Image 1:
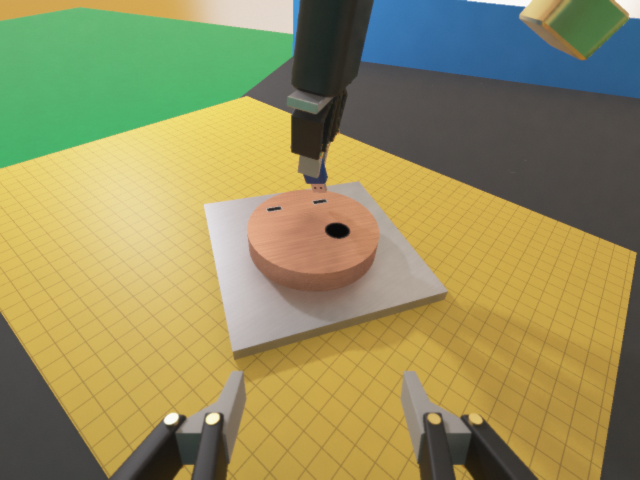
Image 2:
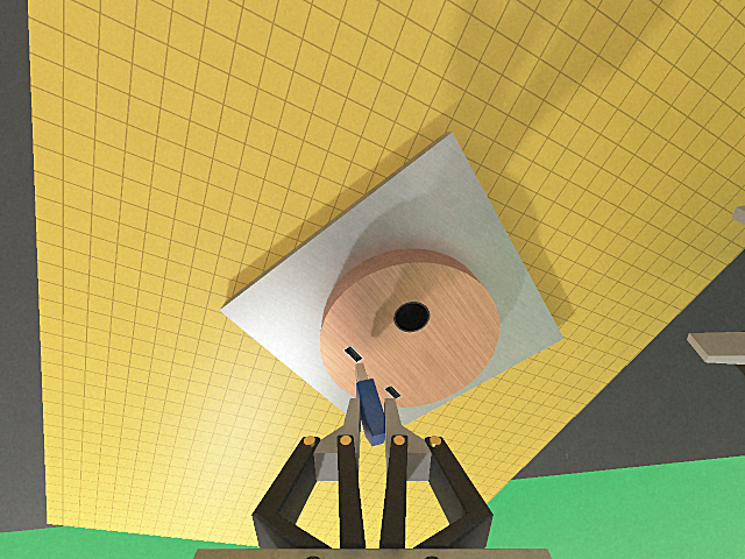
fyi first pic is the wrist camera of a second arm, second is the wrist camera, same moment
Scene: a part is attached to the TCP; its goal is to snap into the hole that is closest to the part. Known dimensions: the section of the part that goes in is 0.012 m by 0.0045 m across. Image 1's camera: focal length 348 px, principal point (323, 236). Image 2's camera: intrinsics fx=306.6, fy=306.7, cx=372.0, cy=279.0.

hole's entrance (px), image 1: (319, 201)
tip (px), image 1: (320, 191)
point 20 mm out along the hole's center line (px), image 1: (321, 182)
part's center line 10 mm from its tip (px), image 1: (317, 182)
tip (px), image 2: (359, 369)
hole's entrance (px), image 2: (353, 354)
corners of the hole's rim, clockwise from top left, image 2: (344, 350), (350, 346), (362, 358), (356, 362)
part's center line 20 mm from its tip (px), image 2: (368, 402)
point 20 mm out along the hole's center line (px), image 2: (354, 379)
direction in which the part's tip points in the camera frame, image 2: [-0.27, -0.64, 0.72]
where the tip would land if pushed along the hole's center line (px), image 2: (358, 353)
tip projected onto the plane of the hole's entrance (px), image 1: (319, 203)

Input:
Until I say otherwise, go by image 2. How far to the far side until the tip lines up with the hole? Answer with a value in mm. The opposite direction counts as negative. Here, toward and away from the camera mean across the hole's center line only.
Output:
+0.4

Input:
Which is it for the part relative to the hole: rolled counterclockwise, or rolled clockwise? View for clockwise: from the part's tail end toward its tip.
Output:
clockwise

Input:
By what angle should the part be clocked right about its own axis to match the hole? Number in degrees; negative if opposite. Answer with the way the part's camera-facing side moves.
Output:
-36.5

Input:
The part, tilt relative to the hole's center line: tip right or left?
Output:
left

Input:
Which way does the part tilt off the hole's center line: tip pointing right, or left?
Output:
left

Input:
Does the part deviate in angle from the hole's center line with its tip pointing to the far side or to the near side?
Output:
near side

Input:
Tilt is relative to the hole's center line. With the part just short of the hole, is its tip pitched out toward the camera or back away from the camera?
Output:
Out toward the camera

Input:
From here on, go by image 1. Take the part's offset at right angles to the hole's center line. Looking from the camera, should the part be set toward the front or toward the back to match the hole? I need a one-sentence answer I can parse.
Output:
It should be set toward the back.

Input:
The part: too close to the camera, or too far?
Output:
Too close
